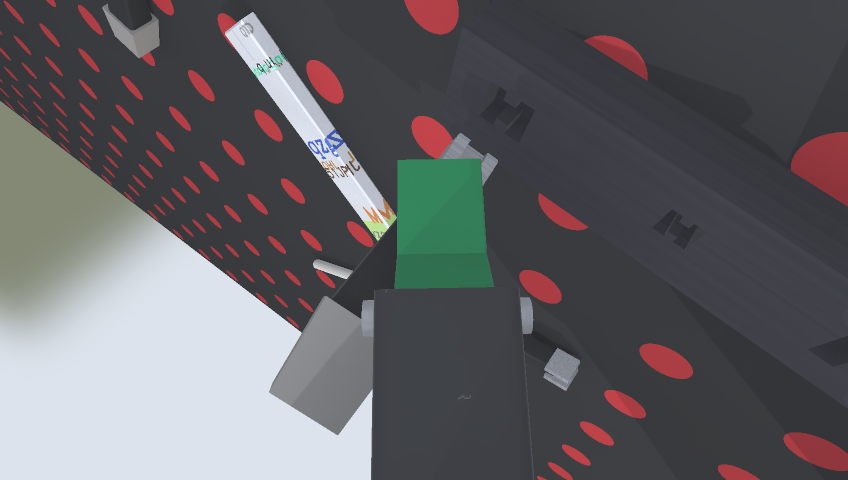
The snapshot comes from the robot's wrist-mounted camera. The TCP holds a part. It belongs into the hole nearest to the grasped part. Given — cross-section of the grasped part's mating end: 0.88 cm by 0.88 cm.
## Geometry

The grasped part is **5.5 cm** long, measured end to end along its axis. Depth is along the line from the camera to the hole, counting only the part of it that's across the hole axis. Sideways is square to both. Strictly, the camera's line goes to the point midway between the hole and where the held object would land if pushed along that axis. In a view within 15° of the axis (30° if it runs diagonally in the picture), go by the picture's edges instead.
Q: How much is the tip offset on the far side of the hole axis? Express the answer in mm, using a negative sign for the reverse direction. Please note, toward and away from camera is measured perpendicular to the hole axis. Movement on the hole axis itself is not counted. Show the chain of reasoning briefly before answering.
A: Tip at (472, 152), hole at (505, 113)
Gap along the axis ≈ 10.9 mm
Pushed straight in, it lands at (503, 119)
Its miss has a component of 6.4 px away from the camera
Scale that way ≈ 3.42 px/mm
Offset = 6.4 / 3.42 = 1.9 mm
Answer: 1.9

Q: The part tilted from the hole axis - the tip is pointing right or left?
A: left

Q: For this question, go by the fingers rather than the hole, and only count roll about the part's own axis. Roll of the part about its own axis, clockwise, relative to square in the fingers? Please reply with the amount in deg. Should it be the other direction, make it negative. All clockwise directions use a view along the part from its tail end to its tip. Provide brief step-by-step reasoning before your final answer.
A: Across its tip, its midline runs from (454, 139) to (490, 165)
Square in the fingers, that would run from (453, 141) to (491, 163)
So it's rolled about 16° clockwise
Answer: 16

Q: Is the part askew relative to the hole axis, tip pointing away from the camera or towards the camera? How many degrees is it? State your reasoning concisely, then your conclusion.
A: If it were straight, the part would be seen about 54° from end-on
It's seen about 67° from end-on
Its tail end leans 67 - 54 = 13° away from the camera, so its tip points towards the camera
Answer: towards, 13°

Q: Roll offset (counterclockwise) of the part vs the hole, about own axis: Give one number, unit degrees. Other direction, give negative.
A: -16

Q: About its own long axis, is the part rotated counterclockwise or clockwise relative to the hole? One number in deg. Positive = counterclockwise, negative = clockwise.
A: -16

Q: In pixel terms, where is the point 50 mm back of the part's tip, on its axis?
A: (320, 382)

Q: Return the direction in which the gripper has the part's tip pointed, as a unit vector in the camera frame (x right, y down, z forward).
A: [0.54, -0.82, 0.21]

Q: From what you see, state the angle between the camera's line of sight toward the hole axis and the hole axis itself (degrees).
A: 49°

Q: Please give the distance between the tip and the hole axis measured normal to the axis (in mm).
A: 2.0 mm
